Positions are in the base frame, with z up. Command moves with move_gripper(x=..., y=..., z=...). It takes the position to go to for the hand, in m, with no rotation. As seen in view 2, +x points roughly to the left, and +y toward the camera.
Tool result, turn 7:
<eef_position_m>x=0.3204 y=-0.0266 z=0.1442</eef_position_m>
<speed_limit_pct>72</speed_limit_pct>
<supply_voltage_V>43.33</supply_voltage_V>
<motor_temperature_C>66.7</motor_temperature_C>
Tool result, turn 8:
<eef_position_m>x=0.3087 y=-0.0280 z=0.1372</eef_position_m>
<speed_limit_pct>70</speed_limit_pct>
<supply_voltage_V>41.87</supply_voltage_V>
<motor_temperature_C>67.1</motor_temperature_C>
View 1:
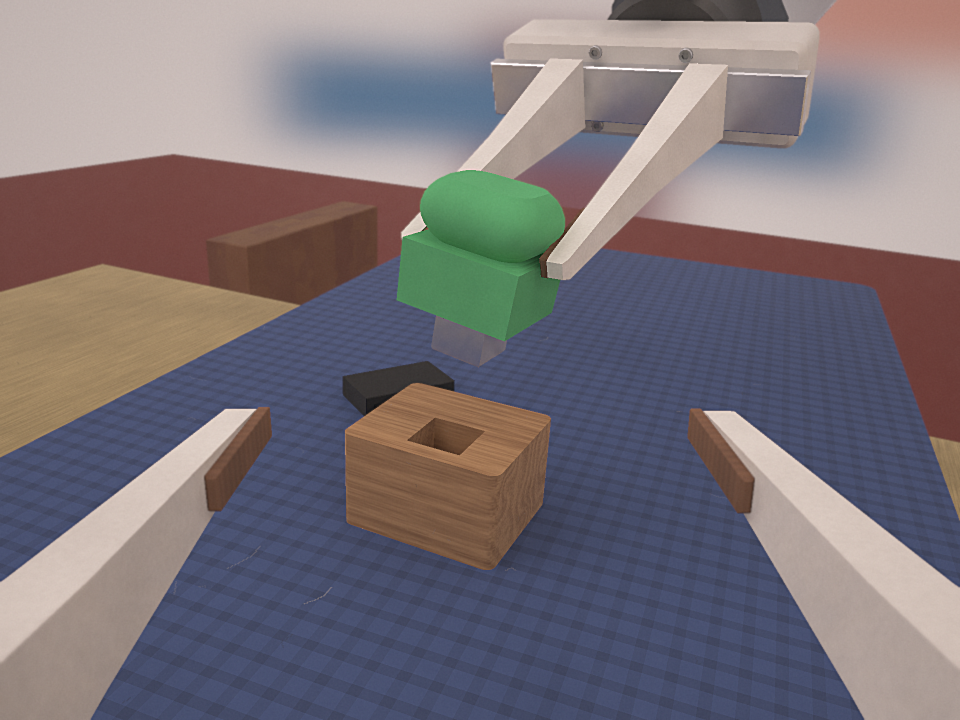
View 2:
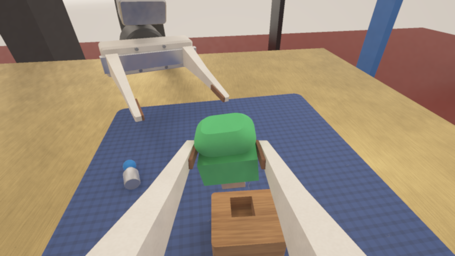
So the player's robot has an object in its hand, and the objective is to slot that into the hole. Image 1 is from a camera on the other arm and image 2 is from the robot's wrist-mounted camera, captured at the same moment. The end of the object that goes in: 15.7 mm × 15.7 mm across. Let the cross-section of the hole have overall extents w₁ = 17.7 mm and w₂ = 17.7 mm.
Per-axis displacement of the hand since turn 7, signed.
x=-0.0117 y=-0.0014 z=-0.0070
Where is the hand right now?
x=0.3087 y=-0.0280 z=0.1372
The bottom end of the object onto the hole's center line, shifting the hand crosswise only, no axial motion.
move_gripper(x=0.3024, y=-0.0270, z=0.1372)
